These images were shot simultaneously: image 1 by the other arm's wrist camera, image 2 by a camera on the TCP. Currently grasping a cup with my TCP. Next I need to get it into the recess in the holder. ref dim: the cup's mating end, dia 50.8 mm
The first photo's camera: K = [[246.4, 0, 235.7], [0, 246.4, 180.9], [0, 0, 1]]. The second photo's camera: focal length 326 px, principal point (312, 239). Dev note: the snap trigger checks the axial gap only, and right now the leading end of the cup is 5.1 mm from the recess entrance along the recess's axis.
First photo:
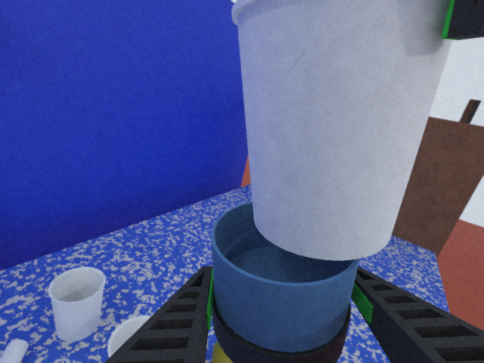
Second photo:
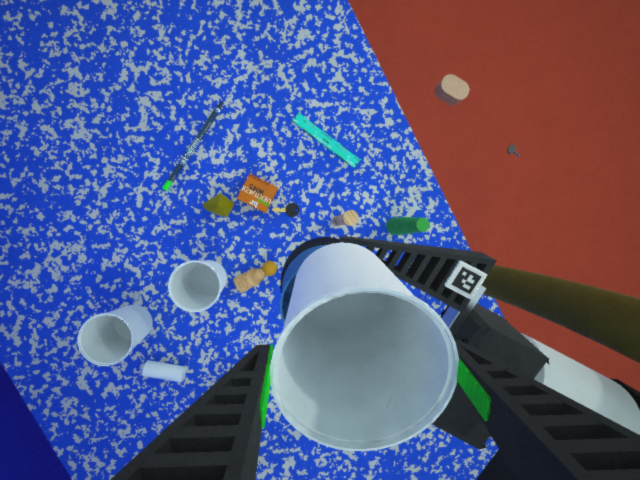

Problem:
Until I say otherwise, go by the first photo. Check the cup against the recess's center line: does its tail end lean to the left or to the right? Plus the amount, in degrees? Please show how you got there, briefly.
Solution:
Leading end at (317, 217)
50 mm back along its center line: (329, 84)
If it were straight, that would be at (335, 84)
The difference has a component of 5.7 px to the left
At about 3.27 px/mm, that's 5.7 / 3.27 = 1.7 mm
Its tail end leans asin(1.7 / 50) = 2° that way, so its leading end points to the right
Answer: left, 2 degrees
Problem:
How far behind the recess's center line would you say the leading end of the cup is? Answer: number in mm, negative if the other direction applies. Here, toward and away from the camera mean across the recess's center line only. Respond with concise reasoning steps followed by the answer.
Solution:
The first photo: leading end at (317, 217), recess at (282, 231)
The second photo: leading end at (341, 288), recess at (330, 306)
Let g be the gap along the axis, d the offset away from the first photo's camera, and s the offset to the right in the first photo
s ≈ 12.9 mm
In the first photo it looks 6.8 mm out along the axis: 0.84 g + 0.55 d - 0.04 s = 6.8
In the second photo it looks -8.4 mm out along the axis: 0.43 g - 0.76 d - 0.49 s = -8.4
Solving: g = 5.0 mm, d = 5.6 mm
Answer: 5.6
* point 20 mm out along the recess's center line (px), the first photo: (285, 185)
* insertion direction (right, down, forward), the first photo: [0.01, 0.92, 0.38]
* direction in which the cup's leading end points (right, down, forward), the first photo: [0.04, 0.93, 0.38]
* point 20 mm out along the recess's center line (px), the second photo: (334, 323)
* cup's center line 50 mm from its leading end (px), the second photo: (355, 339)
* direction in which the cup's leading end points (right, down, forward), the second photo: [-0.02, -0.26, 0.97]
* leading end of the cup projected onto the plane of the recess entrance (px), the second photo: (340, 284)
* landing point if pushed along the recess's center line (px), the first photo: (315, 228)
